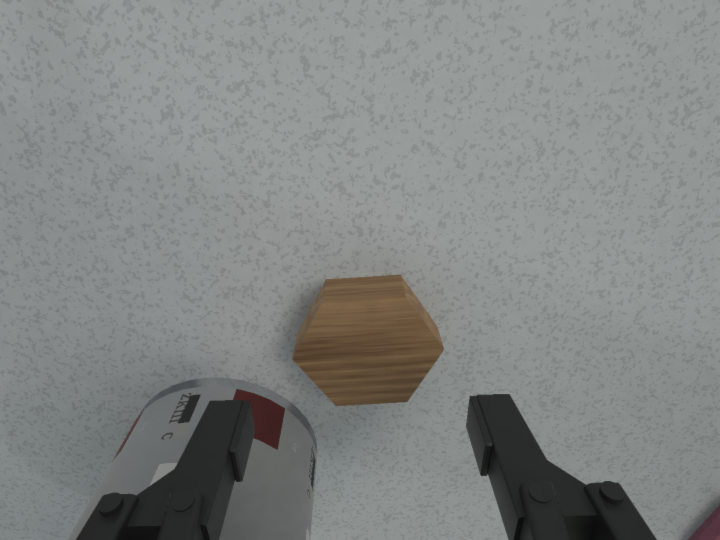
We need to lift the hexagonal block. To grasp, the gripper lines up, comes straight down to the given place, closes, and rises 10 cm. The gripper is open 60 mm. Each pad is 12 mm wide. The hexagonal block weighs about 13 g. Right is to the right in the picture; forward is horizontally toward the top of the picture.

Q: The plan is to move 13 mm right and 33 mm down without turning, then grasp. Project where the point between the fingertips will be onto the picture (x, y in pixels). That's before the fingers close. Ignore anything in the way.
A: [397, 341]

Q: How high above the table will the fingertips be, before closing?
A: 5 mm

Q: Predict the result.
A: A finger hits the hexagonal block on the way in.

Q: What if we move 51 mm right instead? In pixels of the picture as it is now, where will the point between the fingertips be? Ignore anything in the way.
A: [541, 410]

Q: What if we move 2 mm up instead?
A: [360, 417]
